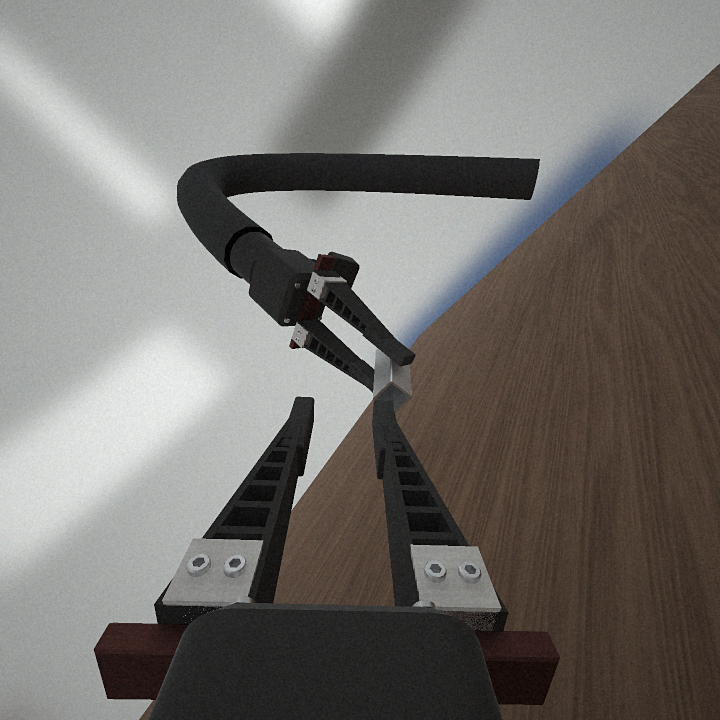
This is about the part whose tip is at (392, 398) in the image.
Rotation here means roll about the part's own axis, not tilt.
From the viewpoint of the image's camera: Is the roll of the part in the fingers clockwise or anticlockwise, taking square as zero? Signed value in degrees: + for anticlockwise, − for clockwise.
-19
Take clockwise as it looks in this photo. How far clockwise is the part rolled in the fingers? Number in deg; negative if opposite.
19
